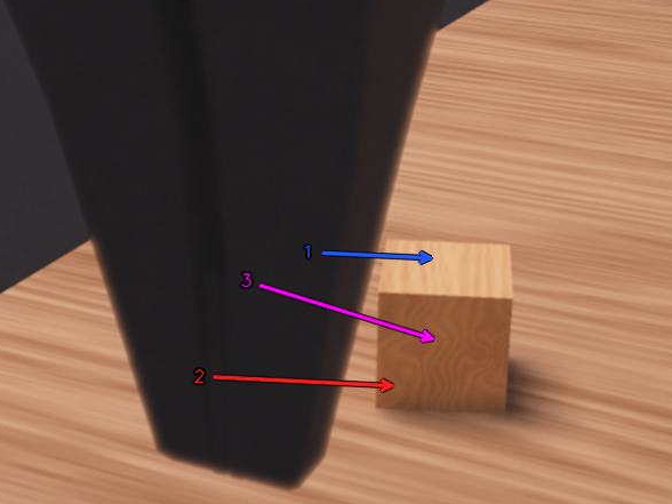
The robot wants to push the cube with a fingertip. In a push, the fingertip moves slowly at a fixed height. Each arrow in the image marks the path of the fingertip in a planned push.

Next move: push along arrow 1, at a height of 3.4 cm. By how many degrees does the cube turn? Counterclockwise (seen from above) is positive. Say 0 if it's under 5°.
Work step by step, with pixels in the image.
The push goes from [323, 252] to [429, 257].
In the image, it goes mostly right.
The center of mass is at [444, 324]. Projected to the push's height, it's at [446, 282].
The push's line passes above the center of mass.
Pushing right, above the center of mass, turns it clockwise.
Answer: -34
